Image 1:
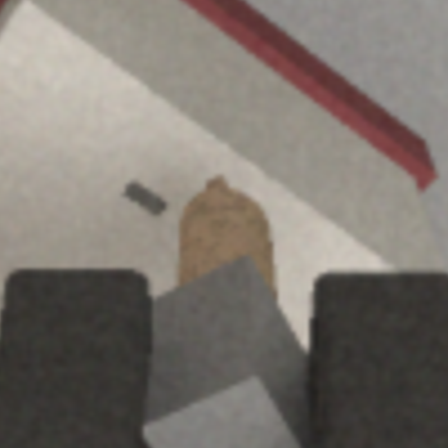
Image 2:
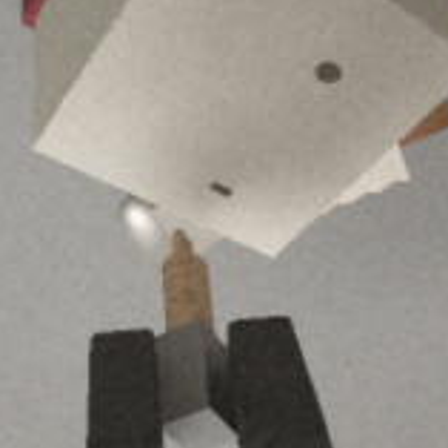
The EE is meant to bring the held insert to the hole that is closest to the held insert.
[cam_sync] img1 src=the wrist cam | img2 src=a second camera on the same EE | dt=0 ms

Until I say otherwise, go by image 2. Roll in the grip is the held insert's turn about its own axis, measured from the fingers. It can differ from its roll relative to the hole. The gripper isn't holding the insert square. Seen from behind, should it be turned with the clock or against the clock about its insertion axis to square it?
It should be turned with the clock.
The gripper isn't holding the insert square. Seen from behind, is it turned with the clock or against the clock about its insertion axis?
It's turned against the clock.
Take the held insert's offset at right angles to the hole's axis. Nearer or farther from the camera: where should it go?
nearer
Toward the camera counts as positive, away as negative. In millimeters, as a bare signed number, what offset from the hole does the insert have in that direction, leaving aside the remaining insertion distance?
-2.6
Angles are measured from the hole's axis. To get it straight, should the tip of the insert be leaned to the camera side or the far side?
Lean it 2° to the camera side.
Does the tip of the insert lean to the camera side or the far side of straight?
It leans to the far side, by 2°.
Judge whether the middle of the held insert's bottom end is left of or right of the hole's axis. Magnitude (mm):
7.5 mm left
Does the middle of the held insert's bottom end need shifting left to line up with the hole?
No
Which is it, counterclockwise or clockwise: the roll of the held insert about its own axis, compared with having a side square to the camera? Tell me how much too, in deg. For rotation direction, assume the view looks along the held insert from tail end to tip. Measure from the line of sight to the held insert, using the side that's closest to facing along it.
Hard to tell from this view: somewhere between 8 deg counterclockwise and 46 deg counterclockwise. A closer look or another angle would help.
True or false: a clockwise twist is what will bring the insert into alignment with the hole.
False
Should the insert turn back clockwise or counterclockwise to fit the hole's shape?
counterclockwise
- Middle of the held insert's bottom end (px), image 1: [224, 195]
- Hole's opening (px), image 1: [145, 198]
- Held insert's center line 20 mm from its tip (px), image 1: [227, 309]
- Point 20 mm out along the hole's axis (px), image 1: [131, 298]
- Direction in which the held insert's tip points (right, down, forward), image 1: [-0.01, -0.55, 0.84]
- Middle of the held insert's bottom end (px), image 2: [181, 236]
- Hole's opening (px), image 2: [221, 189]
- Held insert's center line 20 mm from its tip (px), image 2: [190, 329]
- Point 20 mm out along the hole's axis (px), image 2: [234, 280]
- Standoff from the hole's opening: 6.7 mm
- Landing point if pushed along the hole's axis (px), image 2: [178, 207]
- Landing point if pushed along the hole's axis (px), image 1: [224, 166]
